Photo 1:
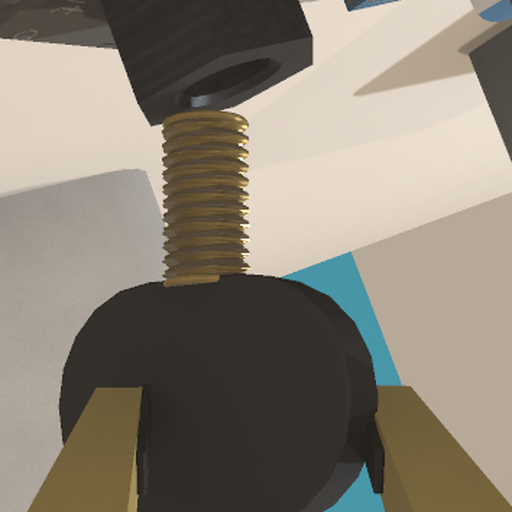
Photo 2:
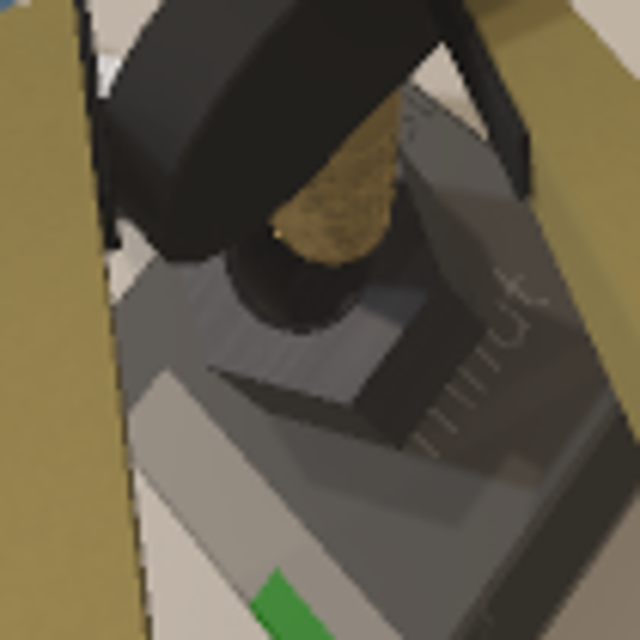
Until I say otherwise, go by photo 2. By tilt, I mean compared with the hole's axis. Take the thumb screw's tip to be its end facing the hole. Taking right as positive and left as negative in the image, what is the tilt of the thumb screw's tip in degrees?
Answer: -20°
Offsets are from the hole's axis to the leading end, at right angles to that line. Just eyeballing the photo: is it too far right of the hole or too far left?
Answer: It's too far right.
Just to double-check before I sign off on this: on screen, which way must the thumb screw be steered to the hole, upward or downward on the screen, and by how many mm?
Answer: Downward, 1.9 mm
